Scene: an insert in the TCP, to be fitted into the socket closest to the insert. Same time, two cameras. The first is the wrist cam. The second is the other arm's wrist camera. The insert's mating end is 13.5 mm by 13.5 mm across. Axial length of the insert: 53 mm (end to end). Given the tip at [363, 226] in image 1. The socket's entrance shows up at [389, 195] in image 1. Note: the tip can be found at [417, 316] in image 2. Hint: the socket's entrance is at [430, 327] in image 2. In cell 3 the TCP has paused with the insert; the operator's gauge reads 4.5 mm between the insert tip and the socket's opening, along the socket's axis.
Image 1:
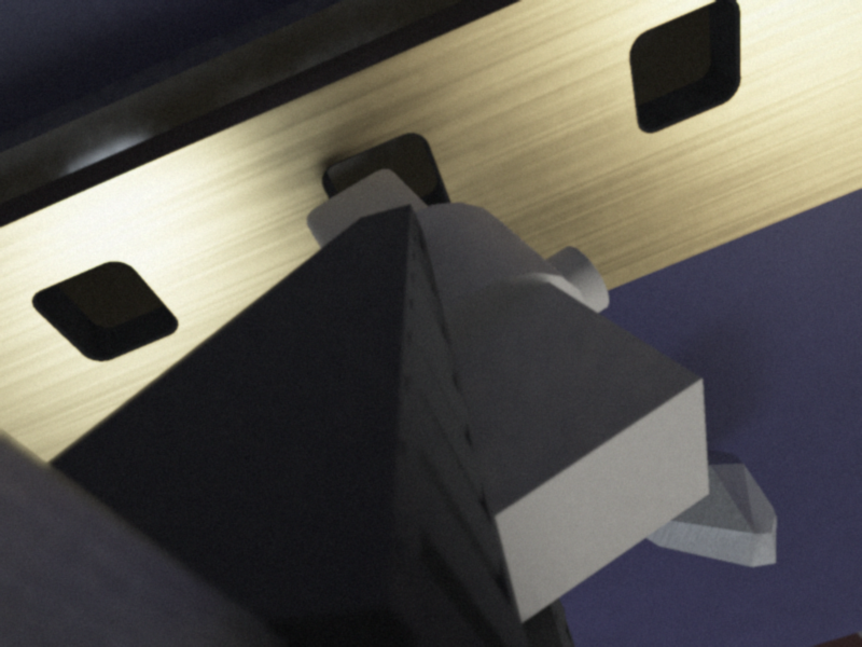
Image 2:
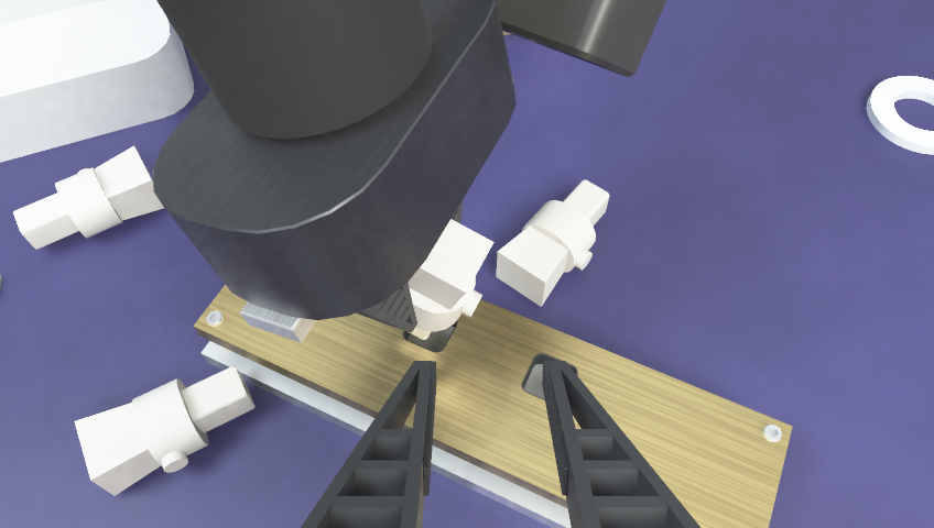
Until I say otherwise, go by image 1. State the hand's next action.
Tilt the insert's tail end 14° left, pivoting on its tip. Move the insert 5 mm right and 1 mm towards the camera. Then guide it straight in.
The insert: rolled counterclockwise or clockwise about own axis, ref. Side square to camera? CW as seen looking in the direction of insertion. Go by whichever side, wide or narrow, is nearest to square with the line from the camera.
Clockwise
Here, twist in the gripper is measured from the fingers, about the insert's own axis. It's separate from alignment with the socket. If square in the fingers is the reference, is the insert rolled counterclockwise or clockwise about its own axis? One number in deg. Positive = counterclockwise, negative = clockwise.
0
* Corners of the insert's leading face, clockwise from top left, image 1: [303, 214], [386, 165], [418, 236], [342, 282]
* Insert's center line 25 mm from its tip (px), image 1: [445, 327]
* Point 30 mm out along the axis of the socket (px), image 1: [435, 335]
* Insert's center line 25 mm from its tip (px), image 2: [429, 287]
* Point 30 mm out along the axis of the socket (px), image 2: [426, 282]
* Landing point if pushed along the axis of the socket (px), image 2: [418, 323]
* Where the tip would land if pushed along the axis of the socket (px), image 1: [359, 208]
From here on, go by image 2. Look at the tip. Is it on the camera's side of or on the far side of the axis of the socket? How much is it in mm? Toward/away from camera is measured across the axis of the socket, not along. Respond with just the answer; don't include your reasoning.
2 mm to the far side
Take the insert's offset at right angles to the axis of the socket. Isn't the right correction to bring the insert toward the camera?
Yes
